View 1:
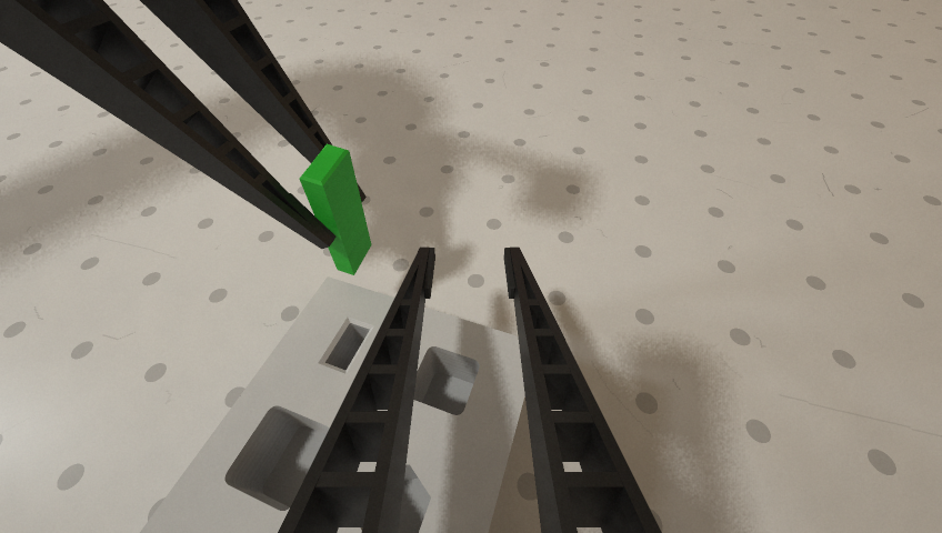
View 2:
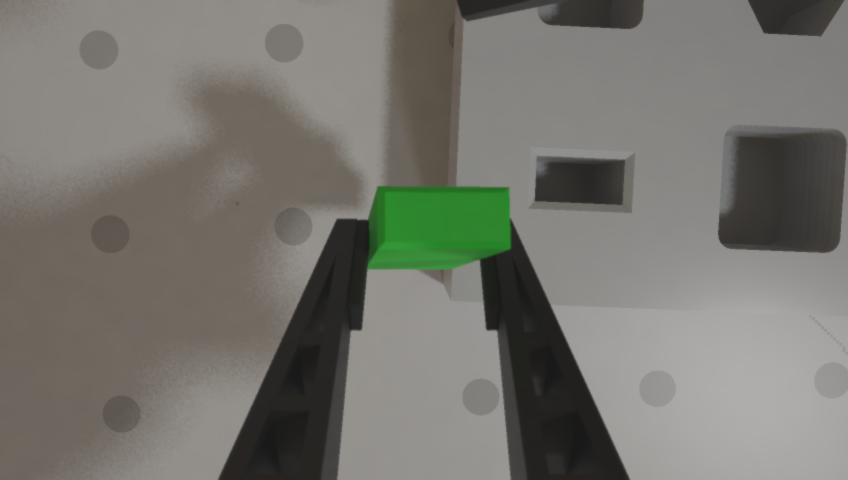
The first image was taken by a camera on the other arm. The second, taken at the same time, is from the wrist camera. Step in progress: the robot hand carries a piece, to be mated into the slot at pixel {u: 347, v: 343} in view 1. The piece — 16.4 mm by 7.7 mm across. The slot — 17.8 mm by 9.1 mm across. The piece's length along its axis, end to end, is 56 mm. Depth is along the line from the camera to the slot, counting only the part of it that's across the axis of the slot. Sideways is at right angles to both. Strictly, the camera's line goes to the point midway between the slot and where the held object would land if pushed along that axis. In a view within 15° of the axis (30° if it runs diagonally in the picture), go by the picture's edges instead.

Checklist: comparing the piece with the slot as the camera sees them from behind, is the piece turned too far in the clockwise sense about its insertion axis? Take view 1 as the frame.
No

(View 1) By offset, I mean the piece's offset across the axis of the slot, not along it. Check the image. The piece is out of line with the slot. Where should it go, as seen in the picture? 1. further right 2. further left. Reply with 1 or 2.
2

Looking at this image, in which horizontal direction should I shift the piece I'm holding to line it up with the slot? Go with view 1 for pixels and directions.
To the left.

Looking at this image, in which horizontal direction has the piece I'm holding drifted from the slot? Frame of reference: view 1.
To the right.

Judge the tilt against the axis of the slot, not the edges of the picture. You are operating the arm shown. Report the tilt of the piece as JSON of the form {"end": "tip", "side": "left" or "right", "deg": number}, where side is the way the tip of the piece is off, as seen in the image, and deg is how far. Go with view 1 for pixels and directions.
{"end": "tip", "side": "left", "deg": 2}

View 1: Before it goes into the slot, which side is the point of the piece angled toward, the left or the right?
It's angled toward the left.

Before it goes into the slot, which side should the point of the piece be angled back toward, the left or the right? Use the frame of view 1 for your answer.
It should be angled back toward the right.

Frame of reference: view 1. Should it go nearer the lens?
Yes

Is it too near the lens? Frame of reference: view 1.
No

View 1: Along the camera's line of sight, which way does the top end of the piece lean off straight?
Toward the camera

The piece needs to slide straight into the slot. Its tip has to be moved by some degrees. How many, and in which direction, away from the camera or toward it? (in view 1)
9 degrees, toward the camera.

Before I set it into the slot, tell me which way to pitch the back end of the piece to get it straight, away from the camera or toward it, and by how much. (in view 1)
Away from the camera by 9°
